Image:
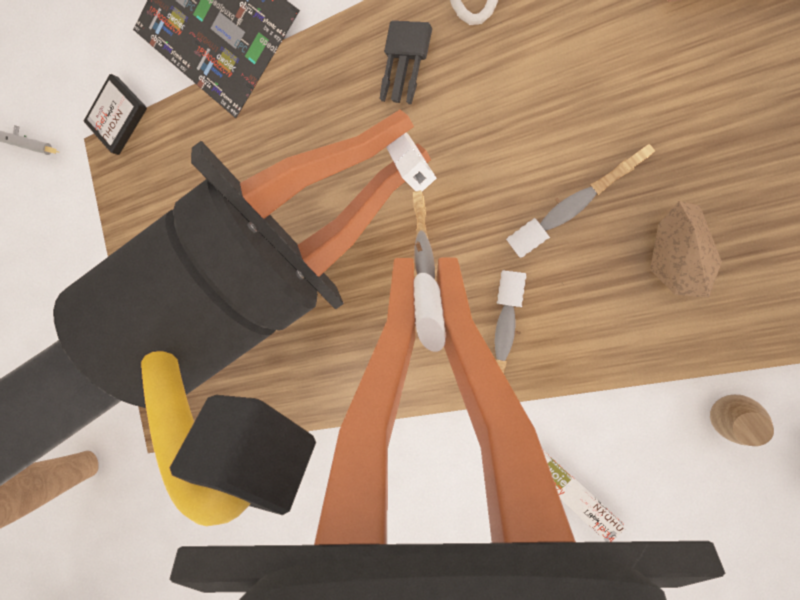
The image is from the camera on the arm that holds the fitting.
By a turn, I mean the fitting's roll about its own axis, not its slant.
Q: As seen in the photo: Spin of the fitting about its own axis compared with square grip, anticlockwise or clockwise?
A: Anticlockwise
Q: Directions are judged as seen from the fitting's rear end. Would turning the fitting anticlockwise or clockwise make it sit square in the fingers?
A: Clockwise
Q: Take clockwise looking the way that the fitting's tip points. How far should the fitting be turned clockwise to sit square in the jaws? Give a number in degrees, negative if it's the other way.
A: 17
